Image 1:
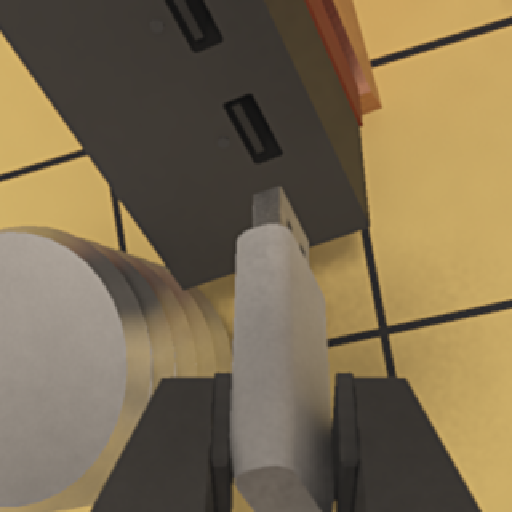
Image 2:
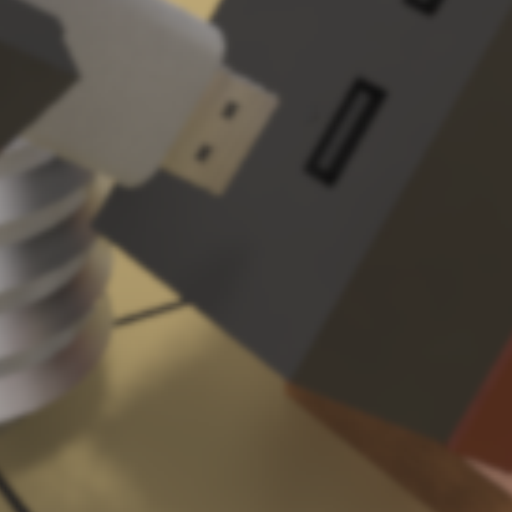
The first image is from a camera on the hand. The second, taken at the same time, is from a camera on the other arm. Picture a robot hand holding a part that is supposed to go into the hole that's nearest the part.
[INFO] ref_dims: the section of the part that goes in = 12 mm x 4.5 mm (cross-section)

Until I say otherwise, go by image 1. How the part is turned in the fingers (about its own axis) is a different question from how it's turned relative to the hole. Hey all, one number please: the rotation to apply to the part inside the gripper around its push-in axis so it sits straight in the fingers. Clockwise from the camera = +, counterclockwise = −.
22.3°

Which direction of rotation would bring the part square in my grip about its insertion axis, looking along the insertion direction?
Clockwise

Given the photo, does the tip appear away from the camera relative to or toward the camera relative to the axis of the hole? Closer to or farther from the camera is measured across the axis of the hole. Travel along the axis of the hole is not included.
away

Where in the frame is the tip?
(281, 218)

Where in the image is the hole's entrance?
(253, 130)

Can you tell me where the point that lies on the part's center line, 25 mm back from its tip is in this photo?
(282, 335)

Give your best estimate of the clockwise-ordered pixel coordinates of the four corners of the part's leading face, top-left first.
(252, 193), (280, 184), (309, 242), (282, 250)

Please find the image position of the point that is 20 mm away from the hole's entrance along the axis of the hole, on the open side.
(251, 208)

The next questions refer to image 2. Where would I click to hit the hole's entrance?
(344, 131)

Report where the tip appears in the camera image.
(237, 139)

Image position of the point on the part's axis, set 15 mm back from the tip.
(145, 93)

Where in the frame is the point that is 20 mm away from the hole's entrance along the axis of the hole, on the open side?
(233, 72)

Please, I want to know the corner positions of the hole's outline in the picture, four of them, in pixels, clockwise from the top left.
(357, 74), (390, 91), (332, 190), (300, 170)

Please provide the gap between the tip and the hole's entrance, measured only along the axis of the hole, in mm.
17

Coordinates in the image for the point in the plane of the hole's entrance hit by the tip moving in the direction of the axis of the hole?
(331, 186)

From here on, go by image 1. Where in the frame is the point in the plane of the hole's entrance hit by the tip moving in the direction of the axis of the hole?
(280, 154)
